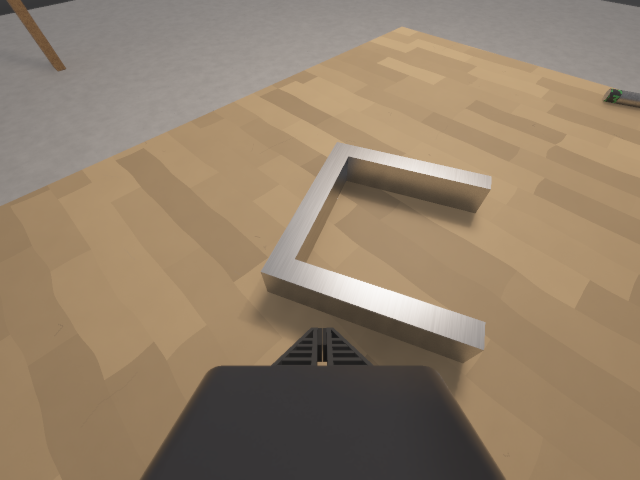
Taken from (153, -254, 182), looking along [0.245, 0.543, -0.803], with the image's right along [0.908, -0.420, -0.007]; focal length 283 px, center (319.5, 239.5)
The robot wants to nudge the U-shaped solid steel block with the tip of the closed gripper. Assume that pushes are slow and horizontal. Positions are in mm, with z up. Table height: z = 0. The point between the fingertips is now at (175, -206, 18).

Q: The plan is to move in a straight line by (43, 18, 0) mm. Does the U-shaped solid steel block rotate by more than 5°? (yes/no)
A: yes

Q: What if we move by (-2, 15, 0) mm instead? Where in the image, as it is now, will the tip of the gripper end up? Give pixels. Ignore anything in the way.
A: (308, 314)

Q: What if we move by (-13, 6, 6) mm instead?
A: (296, 332)

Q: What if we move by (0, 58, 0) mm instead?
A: (286, 258)

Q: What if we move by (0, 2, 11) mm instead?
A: (320, 326)

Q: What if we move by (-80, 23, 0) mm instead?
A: (172, 359)
